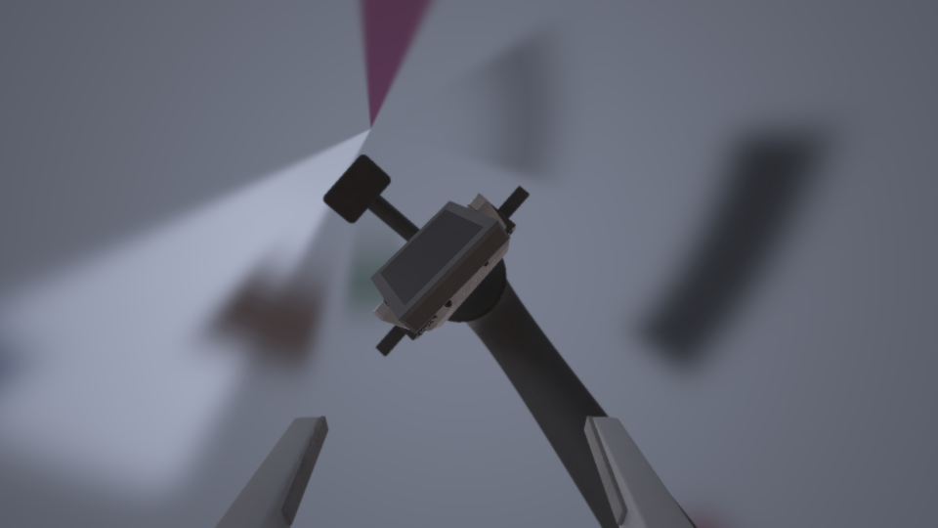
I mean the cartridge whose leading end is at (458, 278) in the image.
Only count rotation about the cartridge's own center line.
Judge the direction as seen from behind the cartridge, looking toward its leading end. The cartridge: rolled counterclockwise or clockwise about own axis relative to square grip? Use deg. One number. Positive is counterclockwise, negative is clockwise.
+5.8

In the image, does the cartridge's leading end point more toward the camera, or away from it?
Toward

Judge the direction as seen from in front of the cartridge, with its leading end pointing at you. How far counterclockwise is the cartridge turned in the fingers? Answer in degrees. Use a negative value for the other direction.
-5.8
